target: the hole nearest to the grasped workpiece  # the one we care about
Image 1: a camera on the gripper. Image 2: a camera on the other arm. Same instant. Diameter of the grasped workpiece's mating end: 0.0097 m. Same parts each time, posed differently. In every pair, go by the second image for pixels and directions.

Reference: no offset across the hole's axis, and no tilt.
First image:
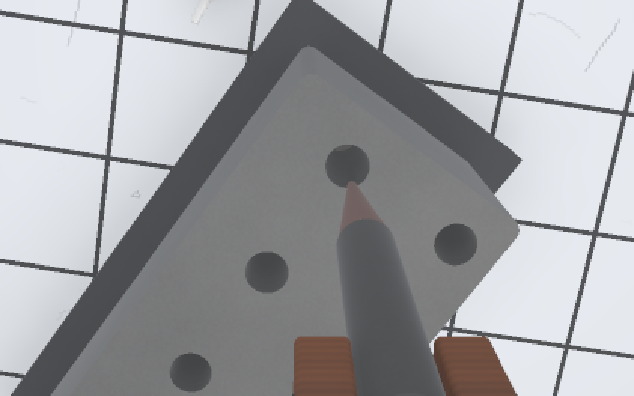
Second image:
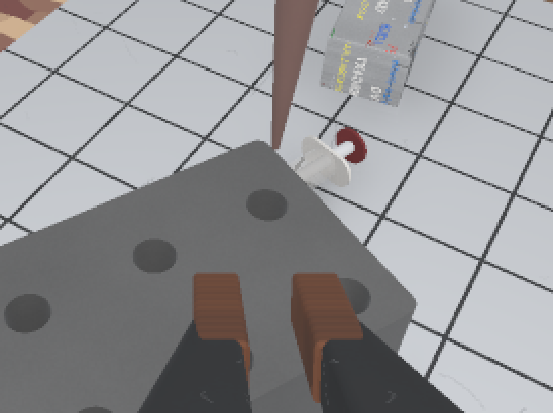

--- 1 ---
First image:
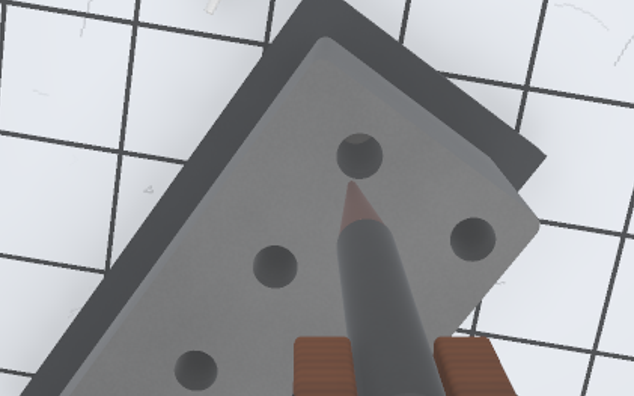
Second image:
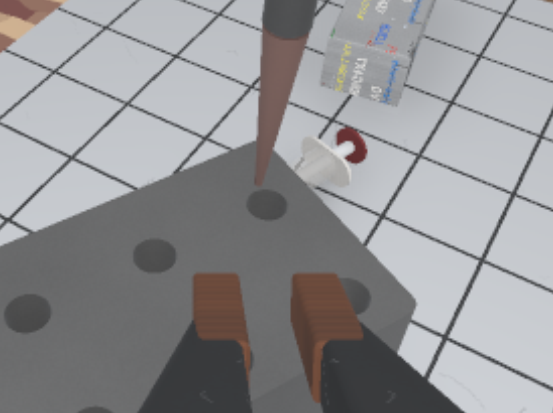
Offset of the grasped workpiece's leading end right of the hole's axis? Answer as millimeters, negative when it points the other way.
-2.8
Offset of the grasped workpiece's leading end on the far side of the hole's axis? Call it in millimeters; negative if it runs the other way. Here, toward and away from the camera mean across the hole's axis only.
-3.8
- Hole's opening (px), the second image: (267, 204)

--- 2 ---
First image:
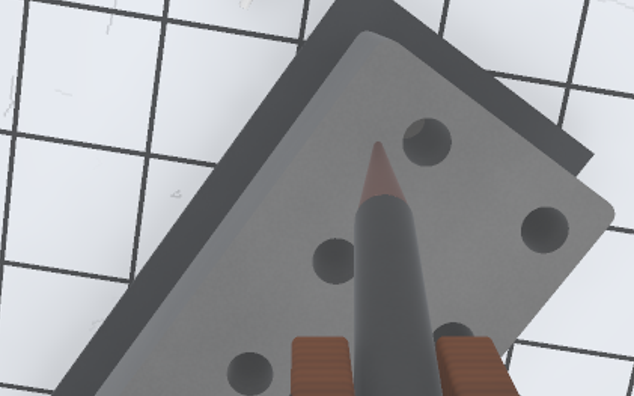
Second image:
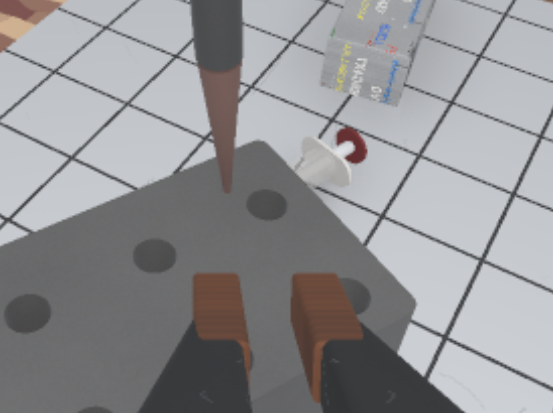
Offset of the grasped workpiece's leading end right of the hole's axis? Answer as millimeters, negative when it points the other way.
-10.5
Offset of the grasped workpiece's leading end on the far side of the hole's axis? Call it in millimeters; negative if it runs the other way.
2.2
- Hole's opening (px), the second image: (267, 204)
